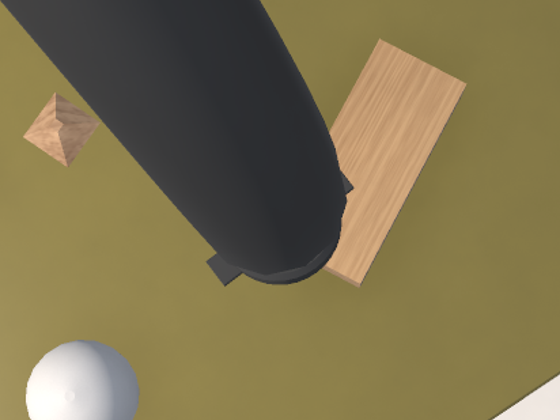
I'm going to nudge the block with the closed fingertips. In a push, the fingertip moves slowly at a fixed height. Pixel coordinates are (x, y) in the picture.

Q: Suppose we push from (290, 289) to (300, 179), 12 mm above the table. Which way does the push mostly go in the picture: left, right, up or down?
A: up

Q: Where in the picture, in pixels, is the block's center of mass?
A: (369, 164)

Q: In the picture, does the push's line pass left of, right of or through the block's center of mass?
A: Left of it

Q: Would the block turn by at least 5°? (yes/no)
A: yes
